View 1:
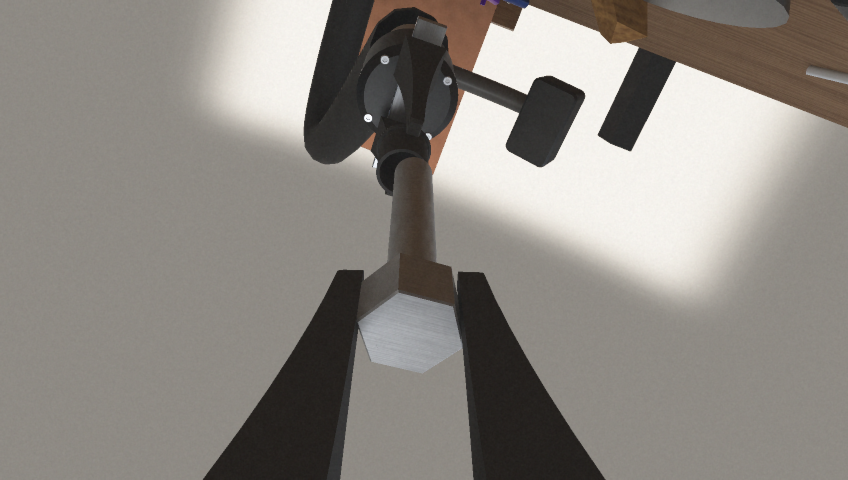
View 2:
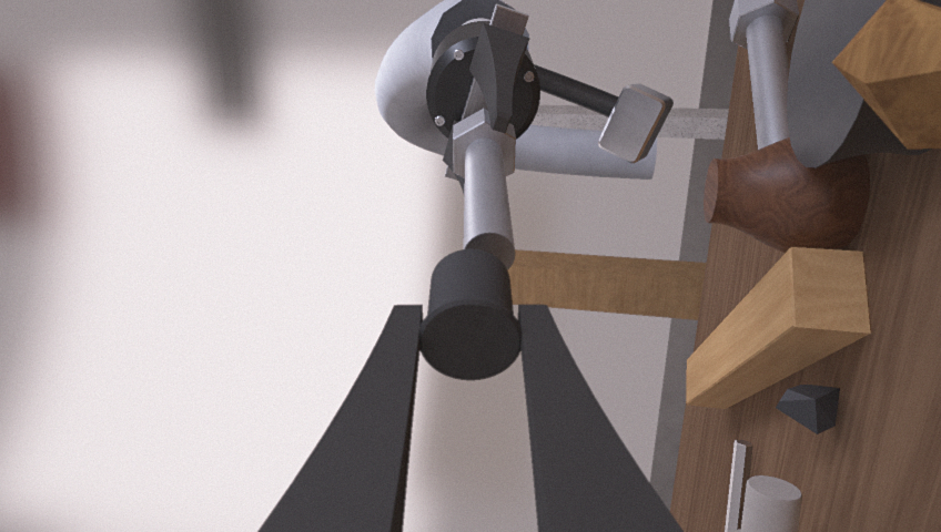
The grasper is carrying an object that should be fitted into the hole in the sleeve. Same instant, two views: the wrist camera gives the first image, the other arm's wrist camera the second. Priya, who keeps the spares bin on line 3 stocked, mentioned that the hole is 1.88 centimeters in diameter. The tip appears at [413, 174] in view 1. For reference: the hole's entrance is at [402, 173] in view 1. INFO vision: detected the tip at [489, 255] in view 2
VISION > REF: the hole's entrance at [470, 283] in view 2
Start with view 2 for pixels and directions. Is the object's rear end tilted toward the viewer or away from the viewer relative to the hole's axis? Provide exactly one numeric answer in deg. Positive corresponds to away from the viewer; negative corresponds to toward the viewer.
0
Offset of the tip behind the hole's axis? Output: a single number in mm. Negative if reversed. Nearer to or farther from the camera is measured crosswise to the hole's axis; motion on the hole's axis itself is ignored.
-2.9
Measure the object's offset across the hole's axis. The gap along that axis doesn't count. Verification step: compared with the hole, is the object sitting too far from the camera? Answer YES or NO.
NO
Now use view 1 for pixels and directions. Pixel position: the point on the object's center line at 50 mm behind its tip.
[412, 244]
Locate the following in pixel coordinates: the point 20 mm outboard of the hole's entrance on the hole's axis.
[401, 196]
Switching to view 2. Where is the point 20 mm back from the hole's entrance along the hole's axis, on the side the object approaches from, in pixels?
[470, 246]
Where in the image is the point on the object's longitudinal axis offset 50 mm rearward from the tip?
[485, 182]
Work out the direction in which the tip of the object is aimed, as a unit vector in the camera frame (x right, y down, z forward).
[0.00, 0.53, -0.85]
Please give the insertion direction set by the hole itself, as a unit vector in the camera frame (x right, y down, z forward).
[0.00, 0.53, -0.85]
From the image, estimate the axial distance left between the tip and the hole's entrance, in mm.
9.5 mm
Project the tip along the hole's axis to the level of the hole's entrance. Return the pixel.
[490, 273]
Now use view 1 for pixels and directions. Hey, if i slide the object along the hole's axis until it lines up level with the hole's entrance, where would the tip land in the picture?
[413, 164]
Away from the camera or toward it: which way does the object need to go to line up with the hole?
away
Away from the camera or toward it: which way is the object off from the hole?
toward
